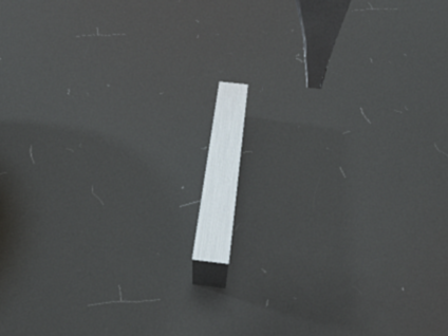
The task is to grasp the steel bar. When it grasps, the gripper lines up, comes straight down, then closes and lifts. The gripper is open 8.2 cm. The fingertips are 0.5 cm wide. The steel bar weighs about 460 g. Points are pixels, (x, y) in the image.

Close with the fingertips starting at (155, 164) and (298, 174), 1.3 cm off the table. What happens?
It's held firmly, and lifts cleanly.
